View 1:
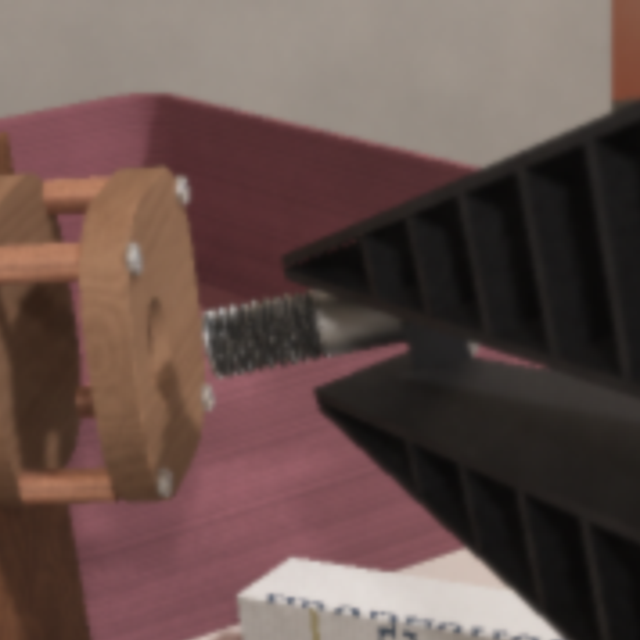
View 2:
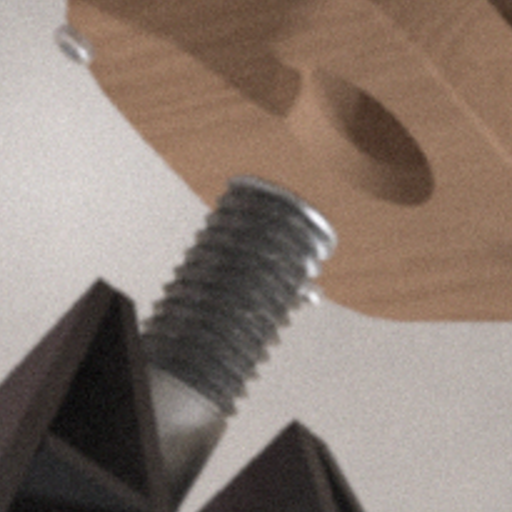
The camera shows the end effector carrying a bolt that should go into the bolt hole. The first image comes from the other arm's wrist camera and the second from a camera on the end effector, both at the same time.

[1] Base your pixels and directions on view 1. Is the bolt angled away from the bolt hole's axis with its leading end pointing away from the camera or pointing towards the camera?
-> Away
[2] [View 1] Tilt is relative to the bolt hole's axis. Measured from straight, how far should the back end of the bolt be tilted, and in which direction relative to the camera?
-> 3°, away from the camera
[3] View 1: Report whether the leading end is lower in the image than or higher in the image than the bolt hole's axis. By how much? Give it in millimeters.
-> Higher, 1 mm
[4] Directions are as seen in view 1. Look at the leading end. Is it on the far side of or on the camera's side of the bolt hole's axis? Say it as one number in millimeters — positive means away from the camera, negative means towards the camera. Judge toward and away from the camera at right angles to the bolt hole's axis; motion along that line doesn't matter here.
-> 2
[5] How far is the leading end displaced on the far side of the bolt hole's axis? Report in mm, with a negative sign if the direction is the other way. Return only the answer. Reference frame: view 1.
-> 2
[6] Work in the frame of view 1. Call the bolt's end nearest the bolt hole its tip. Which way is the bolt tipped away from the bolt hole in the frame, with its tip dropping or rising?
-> dropping
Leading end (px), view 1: [211, 345]
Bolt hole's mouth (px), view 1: [159, 352]
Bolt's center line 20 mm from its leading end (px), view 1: [344, 318]
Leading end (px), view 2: [284, 209]
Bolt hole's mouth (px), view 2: [352, 136]
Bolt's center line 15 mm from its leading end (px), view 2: [185, 373]
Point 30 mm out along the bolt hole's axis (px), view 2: [107, 429]
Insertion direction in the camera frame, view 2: [0.62, -0.75, 0.23]
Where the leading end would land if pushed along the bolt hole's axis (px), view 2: [342, 140]
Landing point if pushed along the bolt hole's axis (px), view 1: [161, 348]
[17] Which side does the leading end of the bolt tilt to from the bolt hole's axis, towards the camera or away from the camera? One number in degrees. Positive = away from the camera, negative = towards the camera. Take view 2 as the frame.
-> -3
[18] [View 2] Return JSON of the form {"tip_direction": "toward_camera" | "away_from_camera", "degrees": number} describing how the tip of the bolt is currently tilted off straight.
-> {"tip_direction": "toward_camera", "degrees": 3}
